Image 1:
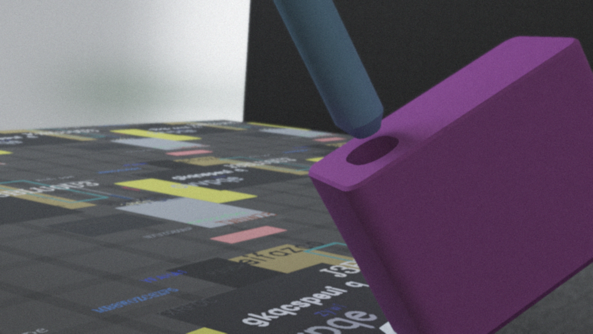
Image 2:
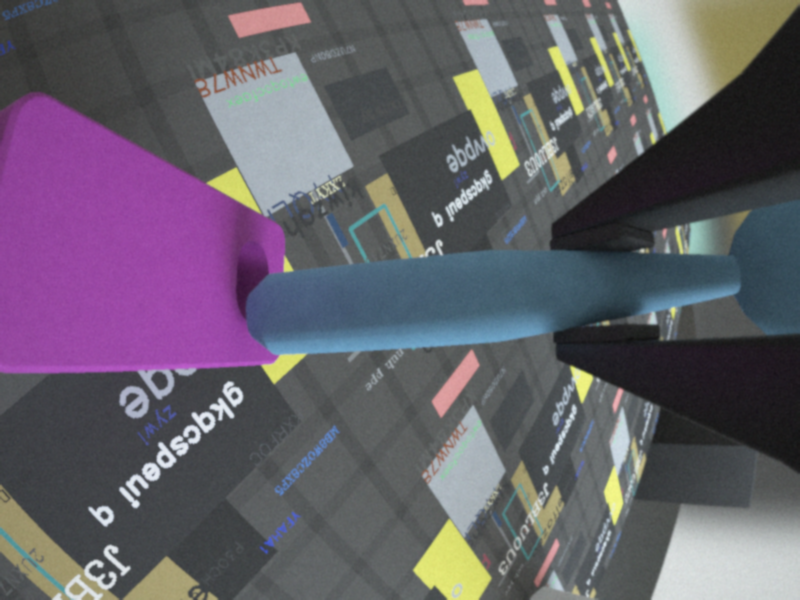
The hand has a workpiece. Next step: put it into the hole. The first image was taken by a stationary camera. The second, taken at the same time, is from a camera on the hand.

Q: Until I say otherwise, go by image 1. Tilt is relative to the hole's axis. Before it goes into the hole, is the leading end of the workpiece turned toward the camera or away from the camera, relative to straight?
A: away
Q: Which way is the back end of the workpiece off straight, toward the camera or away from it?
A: Toward the camera, by 3°.
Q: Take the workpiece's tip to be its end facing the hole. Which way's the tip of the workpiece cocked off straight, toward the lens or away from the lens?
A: Away
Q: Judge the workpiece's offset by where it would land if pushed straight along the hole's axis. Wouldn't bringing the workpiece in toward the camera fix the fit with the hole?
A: Yes
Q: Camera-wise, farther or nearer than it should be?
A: Farther
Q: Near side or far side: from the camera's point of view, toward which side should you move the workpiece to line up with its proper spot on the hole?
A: Near side
